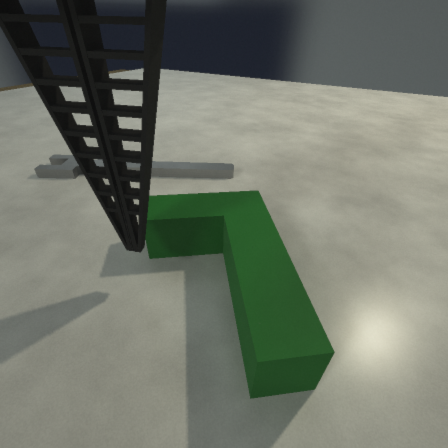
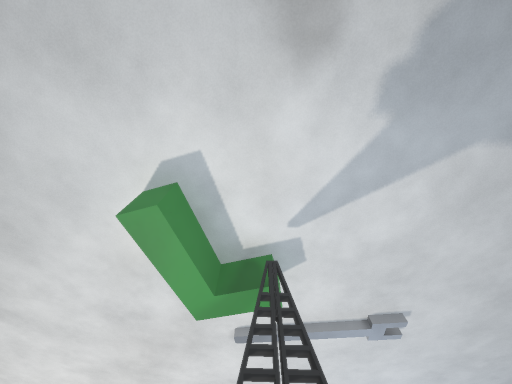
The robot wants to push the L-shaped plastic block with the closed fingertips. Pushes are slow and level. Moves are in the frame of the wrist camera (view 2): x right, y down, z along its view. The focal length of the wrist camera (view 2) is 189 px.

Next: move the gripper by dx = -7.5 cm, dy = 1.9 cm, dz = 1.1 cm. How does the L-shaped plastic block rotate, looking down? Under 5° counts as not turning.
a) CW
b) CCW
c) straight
c
